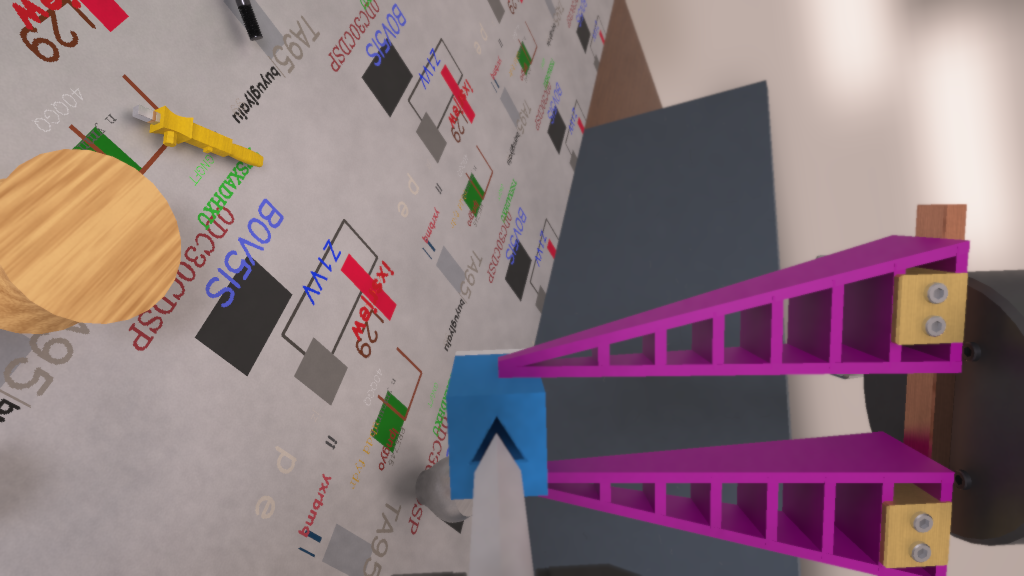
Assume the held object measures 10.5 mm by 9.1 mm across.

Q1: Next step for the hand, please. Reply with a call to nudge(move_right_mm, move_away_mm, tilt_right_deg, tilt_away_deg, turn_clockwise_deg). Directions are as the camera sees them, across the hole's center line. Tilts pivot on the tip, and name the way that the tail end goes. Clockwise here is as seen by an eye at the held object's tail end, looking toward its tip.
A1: nudge(0.2, 0.4, 0, 0, 0)
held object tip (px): x=497, y=458
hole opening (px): x=497, y=446
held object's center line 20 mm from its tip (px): x=498, y=499
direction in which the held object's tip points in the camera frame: [-0.04, -0.12, 0.99]
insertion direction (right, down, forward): [-0.04, -0.13, 0.99]
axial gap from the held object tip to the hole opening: 7.8 mm
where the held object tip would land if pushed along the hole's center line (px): x=496, y=445
